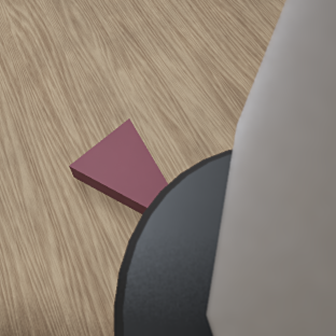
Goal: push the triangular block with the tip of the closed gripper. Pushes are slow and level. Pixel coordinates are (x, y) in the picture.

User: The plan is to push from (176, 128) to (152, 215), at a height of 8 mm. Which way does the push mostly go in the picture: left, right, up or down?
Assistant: down

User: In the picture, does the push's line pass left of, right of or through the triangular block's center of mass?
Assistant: Right of it

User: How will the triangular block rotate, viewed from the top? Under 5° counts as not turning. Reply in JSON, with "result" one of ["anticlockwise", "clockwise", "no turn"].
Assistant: {"result": "clockwise"}
